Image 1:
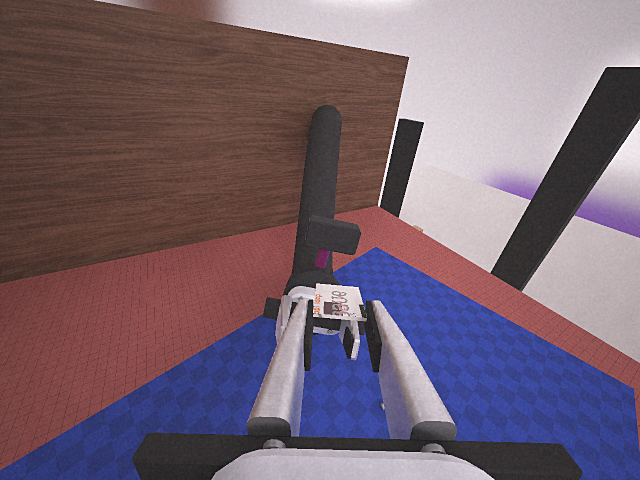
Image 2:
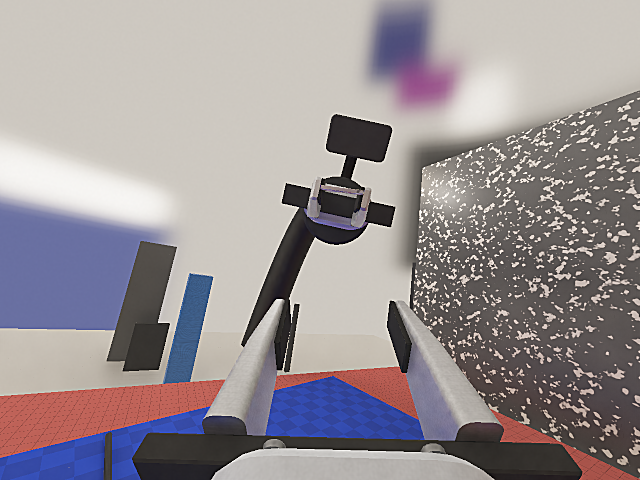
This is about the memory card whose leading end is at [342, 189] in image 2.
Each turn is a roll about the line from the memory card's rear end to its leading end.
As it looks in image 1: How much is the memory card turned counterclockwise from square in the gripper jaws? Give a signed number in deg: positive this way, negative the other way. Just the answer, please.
-5
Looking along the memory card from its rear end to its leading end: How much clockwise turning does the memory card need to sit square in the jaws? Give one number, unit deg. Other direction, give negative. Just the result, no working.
-5
